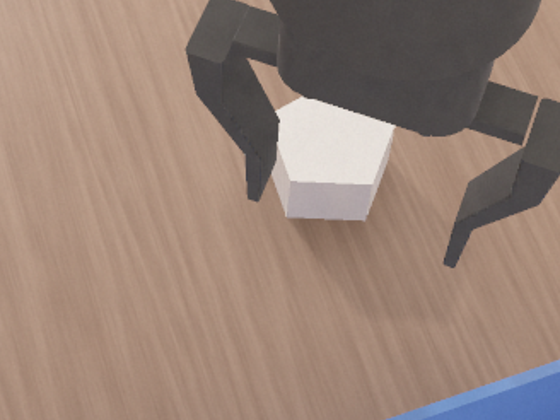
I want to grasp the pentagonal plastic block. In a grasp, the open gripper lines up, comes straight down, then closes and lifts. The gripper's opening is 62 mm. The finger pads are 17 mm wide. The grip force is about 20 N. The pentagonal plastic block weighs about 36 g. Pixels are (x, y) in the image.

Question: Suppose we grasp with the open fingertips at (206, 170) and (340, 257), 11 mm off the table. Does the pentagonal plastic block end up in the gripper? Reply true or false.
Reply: false
